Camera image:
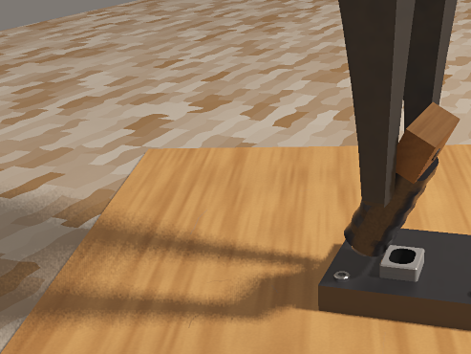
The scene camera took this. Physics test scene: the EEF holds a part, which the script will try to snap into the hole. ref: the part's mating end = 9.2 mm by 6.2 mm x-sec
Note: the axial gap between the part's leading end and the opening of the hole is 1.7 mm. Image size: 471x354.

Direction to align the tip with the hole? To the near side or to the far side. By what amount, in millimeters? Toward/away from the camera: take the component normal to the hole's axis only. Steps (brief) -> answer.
Tip at (363, 246), hole at (402, 256)
Gap along the axis ≈ 1.7 mm
Pushed straight in, it lands at (363, 251)
Its miss has a component of 3.8 px to the far side
Scale that way ≈ 1.51 px/mm
Offset = 3.8 / 1.51 = 2.5 mm
Answer: Near side, 2.5 mm
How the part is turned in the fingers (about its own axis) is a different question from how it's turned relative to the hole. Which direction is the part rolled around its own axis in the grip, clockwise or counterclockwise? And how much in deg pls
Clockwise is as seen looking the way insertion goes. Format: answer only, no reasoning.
Counterclockwise, 2 degrees
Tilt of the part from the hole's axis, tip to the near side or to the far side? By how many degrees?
Far side, 17 degrees
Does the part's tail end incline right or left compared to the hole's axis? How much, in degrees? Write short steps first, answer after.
Tip at (363, 246)
30 mm back along its center line: (407, 170)
If it were straight, that would be at (363, 147)
The difference has a component of 44.0 px right
At about 3.68 px/mm, that's 44.0 / 3.68 = 12.0 mm
Its tail end leans asin(12.0 / 30) = 24° that way, so its tip points left
Answer: Right, 24 degrees
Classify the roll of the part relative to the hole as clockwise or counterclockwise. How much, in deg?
Clockwise, 10 degrees
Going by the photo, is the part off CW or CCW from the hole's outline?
It's off 10° CW.
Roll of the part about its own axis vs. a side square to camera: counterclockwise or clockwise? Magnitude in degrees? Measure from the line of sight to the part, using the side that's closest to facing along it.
Clockwise, 6 degrees
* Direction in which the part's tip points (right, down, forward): [-0.34, 0.74, 0.58]
